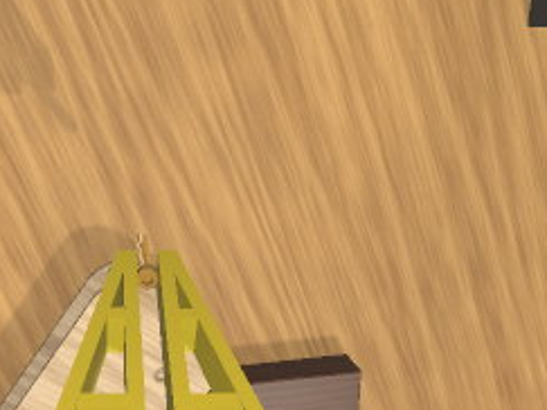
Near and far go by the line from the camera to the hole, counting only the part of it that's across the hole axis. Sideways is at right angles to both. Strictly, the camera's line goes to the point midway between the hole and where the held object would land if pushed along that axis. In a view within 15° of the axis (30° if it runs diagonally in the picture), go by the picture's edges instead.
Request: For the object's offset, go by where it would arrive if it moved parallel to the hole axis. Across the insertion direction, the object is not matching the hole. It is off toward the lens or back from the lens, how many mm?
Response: Toward the lens, 45.5 mm.

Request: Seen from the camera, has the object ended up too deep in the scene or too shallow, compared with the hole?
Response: Too shallow

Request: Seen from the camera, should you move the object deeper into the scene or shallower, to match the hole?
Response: Deeper

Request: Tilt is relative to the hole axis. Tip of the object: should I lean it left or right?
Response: Left.
